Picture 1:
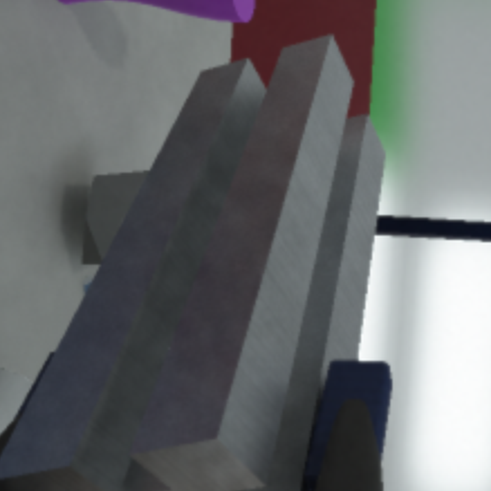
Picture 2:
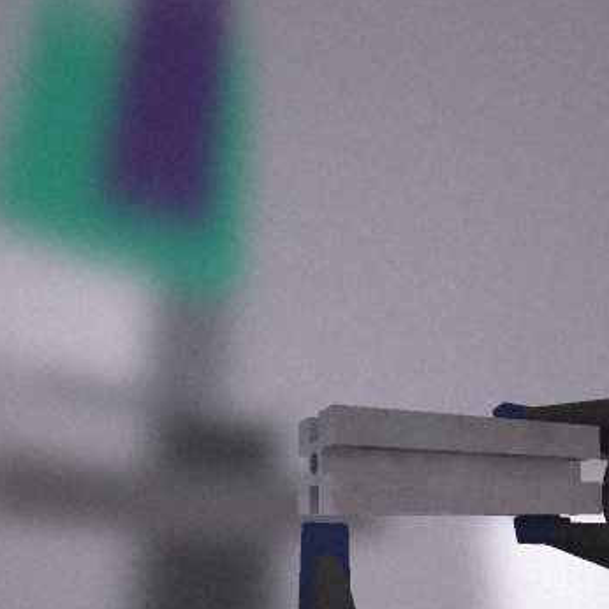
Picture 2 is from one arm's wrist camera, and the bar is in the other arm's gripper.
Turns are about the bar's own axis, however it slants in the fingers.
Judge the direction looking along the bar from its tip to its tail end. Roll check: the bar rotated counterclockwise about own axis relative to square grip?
No
